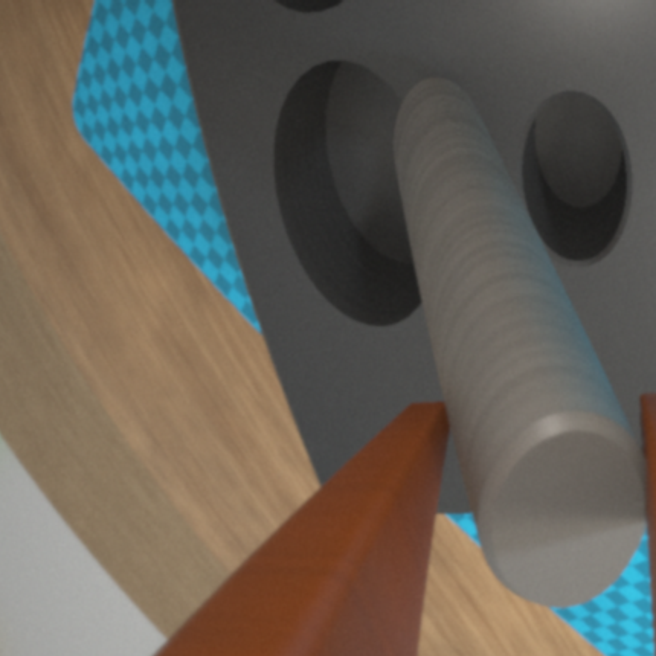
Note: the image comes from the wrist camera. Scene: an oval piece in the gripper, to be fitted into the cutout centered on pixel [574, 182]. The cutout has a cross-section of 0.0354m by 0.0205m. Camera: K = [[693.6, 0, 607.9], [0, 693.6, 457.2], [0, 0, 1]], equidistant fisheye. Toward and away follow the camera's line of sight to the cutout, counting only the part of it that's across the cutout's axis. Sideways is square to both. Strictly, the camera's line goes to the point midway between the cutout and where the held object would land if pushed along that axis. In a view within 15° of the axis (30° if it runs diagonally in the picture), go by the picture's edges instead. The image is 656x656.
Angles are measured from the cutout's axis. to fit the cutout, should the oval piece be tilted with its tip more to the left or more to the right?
right
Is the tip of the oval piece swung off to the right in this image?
No.
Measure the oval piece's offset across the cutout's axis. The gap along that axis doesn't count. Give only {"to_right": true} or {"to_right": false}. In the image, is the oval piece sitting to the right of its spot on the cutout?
{"to_right": false}
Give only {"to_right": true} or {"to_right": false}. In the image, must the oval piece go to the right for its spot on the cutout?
{"to_right": true}
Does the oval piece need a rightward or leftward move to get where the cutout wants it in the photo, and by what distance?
Rightward, 25.2 mm
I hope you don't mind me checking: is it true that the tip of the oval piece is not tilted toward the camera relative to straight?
No
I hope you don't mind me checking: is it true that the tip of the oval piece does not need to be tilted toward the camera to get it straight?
Yes
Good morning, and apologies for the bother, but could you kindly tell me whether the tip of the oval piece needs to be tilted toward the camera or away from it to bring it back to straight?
Away
